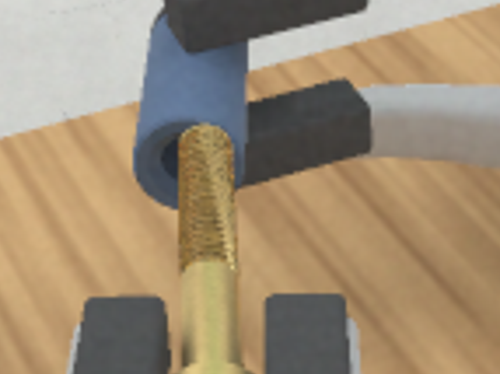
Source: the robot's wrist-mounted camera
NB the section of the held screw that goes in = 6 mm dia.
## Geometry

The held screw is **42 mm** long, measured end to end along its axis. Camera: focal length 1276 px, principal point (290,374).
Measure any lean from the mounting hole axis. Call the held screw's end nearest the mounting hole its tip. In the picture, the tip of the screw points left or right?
left

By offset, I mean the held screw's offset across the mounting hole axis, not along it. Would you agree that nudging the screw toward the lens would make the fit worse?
Yes

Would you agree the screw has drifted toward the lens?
Yes

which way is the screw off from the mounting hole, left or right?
right

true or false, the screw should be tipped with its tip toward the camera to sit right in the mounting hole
false

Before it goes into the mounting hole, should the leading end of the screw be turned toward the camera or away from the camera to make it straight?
away
